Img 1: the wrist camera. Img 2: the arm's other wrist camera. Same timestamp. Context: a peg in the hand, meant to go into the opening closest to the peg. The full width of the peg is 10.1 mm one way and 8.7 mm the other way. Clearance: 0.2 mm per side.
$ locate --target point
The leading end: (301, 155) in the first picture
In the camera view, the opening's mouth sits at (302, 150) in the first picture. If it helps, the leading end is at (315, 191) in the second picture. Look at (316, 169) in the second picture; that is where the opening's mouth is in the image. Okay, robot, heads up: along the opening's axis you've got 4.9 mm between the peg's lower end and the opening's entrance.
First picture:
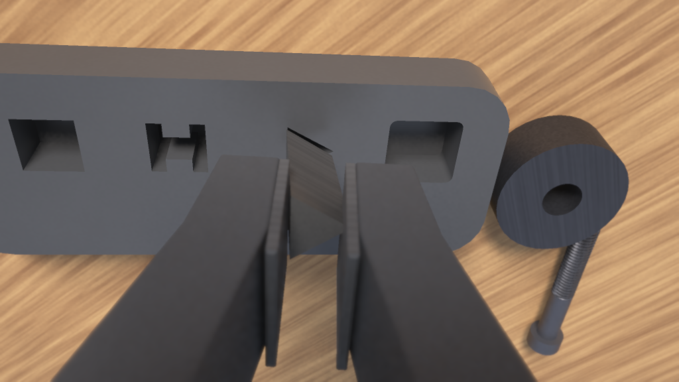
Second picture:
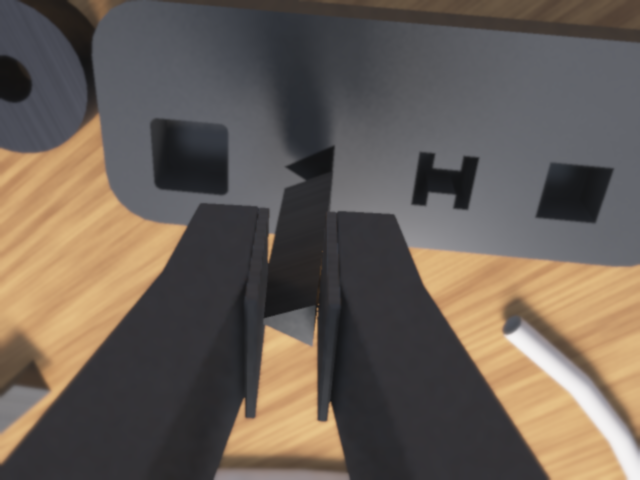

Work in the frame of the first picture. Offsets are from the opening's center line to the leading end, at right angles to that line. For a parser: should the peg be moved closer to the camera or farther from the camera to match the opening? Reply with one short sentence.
It should be moved farther from the camera.

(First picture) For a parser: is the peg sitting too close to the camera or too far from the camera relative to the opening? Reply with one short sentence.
It is too close to the camera.

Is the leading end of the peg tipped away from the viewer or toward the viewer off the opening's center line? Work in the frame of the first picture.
Away

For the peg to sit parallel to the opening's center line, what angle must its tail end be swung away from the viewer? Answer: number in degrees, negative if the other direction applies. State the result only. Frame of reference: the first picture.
14

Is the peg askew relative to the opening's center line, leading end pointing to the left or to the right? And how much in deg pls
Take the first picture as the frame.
2° left
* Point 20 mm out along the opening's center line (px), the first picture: (305, 214)
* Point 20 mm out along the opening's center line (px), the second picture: (307, 219)
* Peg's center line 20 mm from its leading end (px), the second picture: (303, 270)
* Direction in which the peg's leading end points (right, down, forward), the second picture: [0.10, -0.69, 0.72]
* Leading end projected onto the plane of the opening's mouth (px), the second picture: (317, 180)
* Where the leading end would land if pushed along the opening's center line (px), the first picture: (300, 141)
